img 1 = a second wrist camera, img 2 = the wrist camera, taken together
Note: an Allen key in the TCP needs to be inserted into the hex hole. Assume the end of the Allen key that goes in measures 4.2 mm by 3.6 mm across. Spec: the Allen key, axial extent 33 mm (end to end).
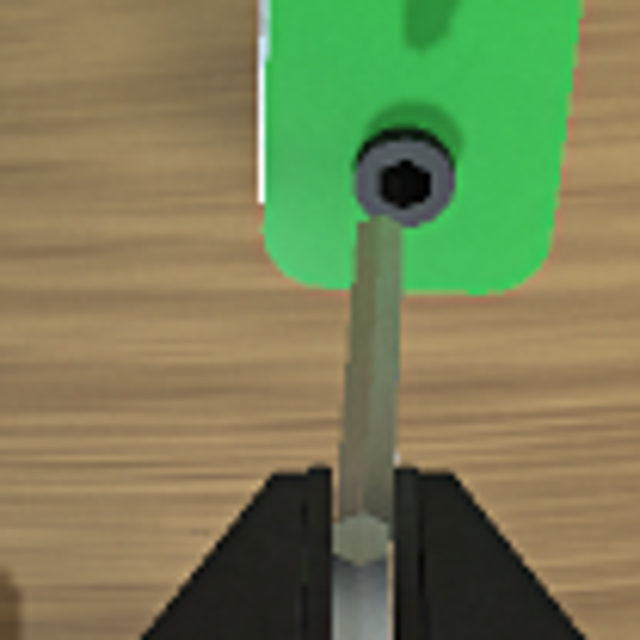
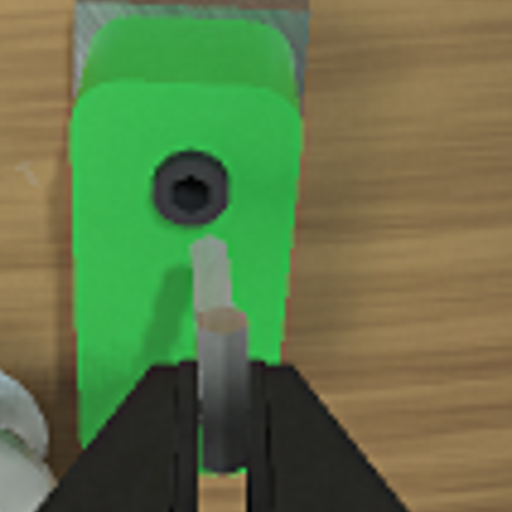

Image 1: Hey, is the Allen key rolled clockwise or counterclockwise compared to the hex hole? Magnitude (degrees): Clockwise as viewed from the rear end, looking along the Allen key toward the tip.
Unclear from this view: probably between 12° clockwise and 21° counterclockwise. I'd look again from closer, or from another side.
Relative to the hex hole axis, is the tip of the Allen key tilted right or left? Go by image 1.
Right
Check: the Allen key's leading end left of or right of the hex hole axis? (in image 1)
Left
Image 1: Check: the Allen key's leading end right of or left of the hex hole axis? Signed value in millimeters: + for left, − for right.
2
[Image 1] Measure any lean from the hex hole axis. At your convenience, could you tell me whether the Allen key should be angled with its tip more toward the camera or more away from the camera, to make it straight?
Away
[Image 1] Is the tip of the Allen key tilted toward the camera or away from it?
toward
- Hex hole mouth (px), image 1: (404, 184)
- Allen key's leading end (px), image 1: (380, 232)
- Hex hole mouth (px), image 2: (190, 194)
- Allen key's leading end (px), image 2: (209, 251)
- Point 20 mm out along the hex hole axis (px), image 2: (185, 310)
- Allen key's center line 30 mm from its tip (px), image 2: (222, 428)
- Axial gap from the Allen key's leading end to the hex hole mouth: 9 mm
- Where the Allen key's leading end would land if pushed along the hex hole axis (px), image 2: (209, 202)
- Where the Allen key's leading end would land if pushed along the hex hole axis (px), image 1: (379, 174)
